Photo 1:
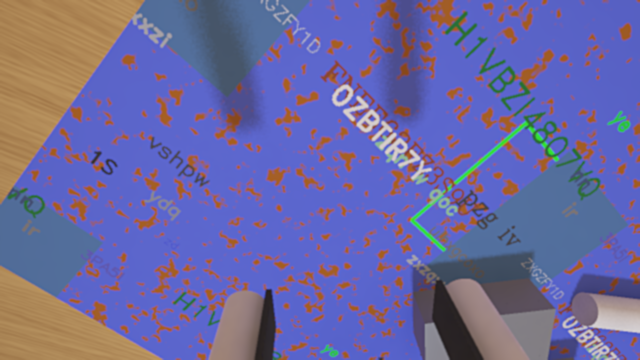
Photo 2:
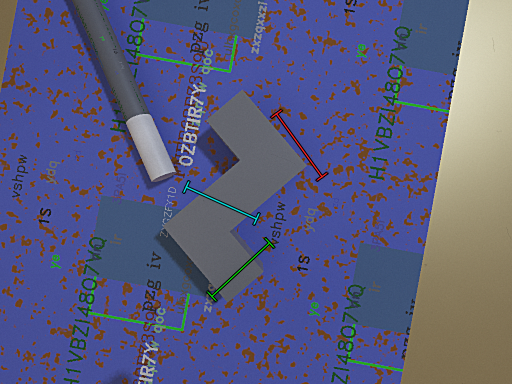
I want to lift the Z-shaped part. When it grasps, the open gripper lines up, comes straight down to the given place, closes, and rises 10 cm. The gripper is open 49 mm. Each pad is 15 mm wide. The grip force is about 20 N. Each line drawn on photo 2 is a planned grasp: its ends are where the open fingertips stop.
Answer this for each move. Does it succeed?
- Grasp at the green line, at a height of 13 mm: Yes.
